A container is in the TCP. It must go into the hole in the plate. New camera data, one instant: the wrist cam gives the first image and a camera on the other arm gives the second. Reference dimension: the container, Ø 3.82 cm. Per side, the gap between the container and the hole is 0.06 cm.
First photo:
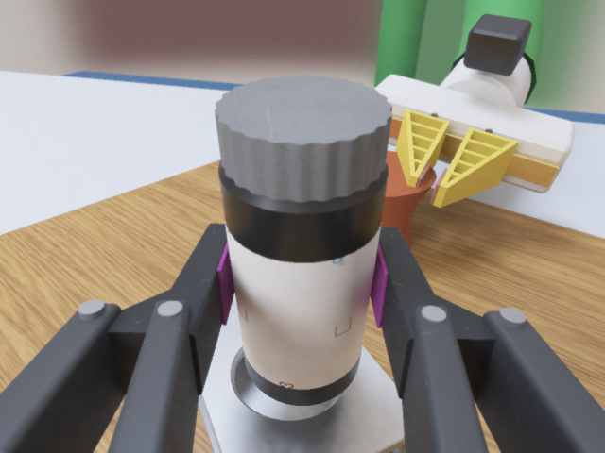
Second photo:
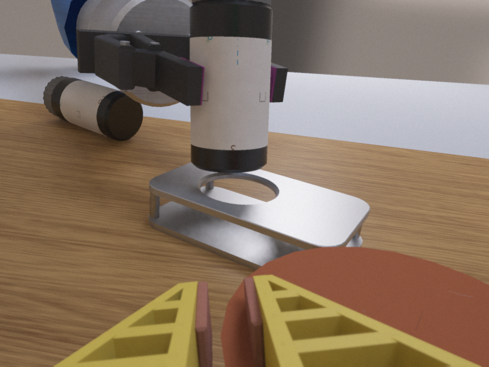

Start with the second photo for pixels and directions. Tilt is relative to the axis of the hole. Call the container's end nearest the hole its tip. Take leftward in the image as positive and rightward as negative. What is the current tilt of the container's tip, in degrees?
-4°
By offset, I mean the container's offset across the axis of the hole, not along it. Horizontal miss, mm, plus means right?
-6.0 mm
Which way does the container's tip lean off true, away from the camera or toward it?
Toward
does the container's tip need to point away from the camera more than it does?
yes
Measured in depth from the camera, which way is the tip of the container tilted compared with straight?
Toward the camera
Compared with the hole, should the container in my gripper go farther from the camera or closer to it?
It should go closer to the camera.
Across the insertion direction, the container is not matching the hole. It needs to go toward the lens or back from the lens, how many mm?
Toward the lens, 0.8 mm.
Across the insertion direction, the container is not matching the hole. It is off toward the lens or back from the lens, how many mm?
Back from the lens, 0.8 mm.
